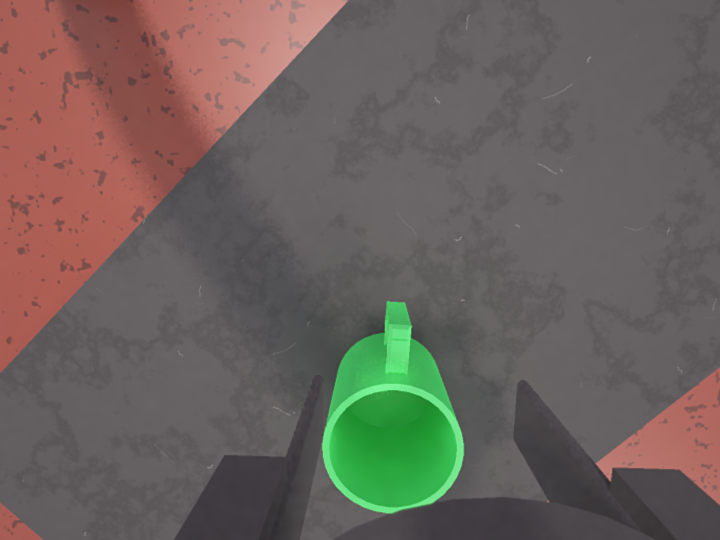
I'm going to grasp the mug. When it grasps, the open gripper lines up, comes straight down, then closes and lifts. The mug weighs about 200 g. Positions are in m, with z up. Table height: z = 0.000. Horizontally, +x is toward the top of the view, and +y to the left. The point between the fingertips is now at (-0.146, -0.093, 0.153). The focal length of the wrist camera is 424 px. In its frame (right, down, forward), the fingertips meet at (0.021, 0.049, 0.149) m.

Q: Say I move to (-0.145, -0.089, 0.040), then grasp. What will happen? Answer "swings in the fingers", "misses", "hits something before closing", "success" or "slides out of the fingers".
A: success

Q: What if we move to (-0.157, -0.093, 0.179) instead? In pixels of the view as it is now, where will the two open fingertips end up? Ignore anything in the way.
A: (315, 478) and (542, 485)

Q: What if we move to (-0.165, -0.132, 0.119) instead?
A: (423, 410) and (578, 414)
